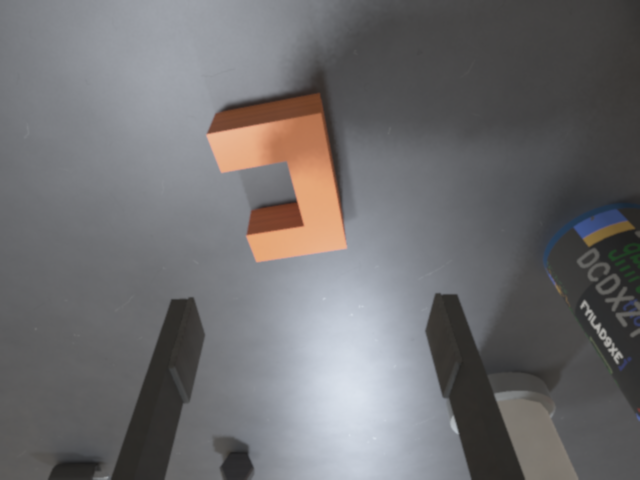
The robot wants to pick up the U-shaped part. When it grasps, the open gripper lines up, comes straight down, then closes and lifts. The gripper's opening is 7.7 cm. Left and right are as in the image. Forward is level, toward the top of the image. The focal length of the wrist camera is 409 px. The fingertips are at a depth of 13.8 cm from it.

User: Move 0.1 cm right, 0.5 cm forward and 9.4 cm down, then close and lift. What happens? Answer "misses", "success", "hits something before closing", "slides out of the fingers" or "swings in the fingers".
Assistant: hits something before closing

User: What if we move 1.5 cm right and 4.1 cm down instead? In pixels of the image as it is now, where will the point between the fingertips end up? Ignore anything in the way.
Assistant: [350, 234]

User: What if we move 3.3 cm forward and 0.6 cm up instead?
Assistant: [314, 252]

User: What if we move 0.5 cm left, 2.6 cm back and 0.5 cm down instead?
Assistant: [302, 346]

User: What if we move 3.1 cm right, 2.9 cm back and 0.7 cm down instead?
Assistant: [394, 345]
